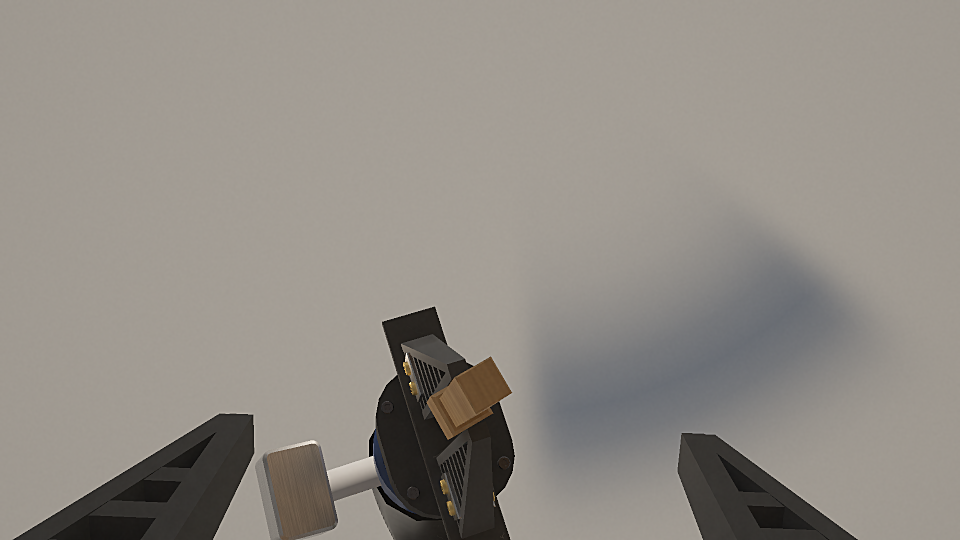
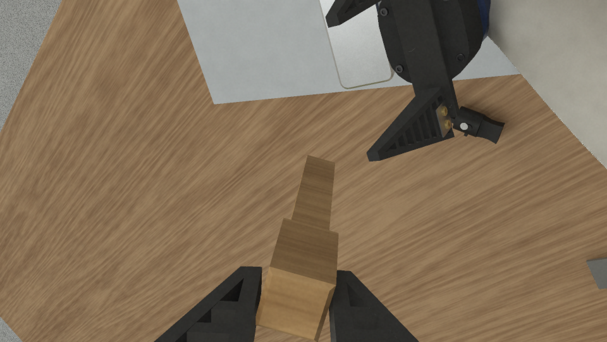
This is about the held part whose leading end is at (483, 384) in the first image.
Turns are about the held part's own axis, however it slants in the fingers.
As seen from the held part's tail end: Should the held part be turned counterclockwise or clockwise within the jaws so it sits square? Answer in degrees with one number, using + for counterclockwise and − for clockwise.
+13
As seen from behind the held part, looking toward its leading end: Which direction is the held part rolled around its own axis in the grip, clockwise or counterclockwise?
clockwise
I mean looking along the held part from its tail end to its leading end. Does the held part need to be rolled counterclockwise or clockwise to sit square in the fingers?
counterclockwise
